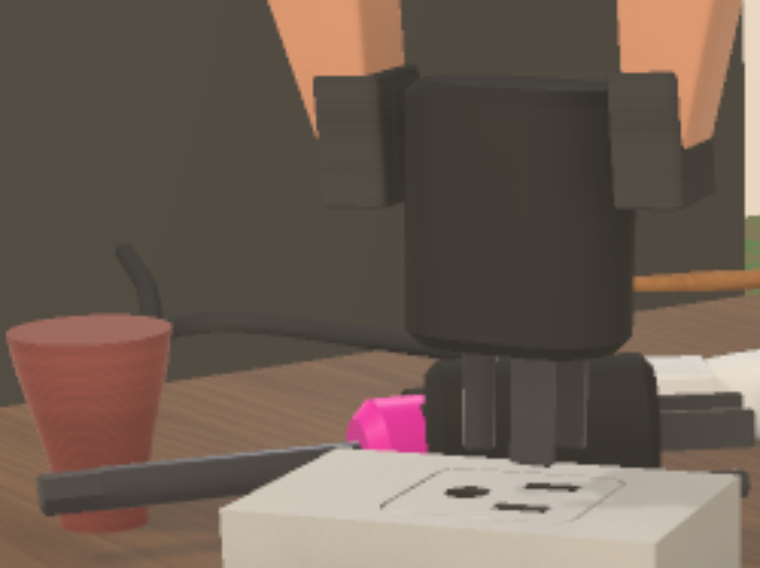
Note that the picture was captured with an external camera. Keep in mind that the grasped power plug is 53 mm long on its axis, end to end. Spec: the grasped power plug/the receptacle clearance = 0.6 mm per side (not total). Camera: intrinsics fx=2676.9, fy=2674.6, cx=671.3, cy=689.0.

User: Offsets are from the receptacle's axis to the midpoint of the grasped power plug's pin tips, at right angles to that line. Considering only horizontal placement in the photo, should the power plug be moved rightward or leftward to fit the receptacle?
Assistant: It should be moved leftward.
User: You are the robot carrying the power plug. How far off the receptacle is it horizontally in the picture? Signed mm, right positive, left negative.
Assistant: +2 mm
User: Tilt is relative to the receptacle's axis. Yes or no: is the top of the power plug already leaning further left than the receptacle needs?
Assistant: no
